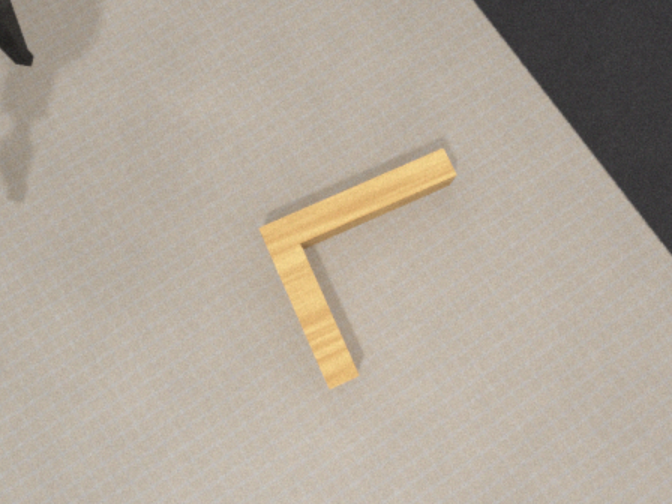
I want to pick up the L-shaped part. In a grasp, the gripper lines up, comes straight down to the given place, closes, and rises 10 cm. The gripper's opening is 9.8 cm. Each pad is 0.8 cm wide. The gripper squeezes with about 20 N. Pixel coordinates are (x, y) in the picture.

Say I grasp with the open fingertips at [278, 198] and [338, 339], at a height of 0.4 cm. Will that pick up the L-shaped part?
No
